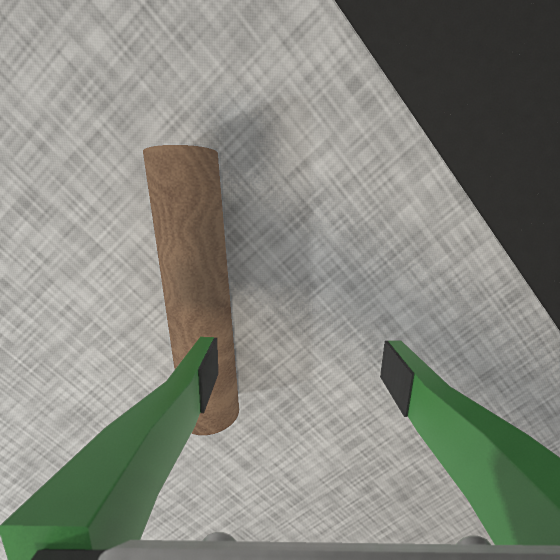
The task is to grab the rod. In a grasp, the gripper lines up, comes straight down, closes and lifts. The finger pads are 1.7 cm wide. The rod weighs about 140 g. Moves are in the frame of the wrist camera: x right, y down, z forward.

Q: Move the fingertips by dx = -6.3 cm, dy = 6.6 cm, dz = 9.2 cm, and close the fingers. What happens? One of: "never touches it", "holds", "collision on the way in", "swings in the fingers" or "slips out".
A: holds
